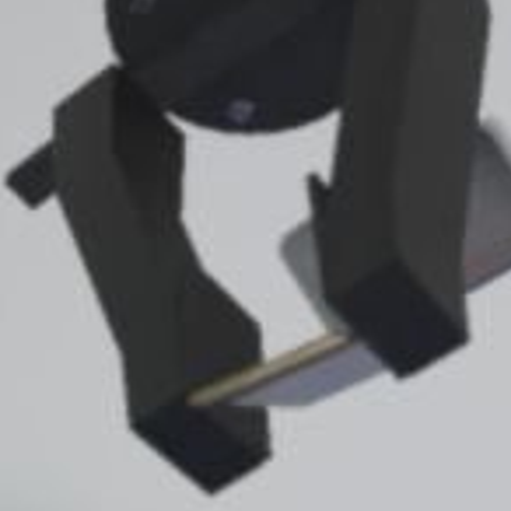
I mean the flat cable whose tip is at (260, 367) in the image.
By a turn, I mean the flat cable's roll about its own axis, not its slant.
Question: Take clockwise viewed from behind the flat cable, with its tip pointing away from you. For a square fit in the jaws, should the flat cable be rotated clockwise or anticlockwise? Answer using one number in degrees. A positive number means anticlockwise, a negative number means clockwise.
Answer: -7
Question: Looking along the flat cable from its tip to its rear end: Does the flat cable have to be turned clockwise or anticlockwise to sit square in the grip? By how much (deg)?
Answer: 7° anticlockwise
